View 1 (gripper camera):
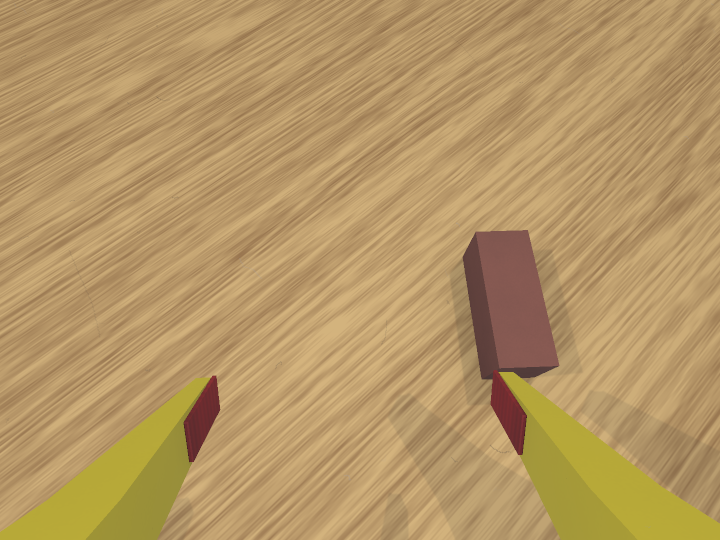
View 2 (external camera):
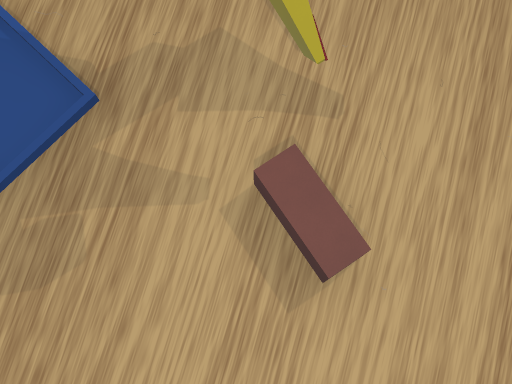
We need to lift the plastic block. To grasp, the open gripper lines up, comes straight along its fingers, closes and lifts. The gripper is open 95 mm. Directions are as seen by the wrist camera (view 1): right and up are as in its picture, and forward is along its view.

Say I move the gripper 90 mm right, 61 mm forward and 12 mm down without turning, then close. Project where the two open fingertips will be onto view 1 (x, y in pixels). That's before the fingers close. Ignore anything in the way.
(444, 381) and (635, 377)

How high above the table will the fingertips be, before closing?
32 mm

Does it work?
No.

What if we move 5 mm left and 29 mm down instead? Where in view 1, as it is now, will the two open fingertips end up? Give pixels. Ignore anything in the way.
(203, 477) and (476, 471)

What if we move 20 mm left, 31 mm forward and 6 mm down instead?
(194, 385) and (420, 381)
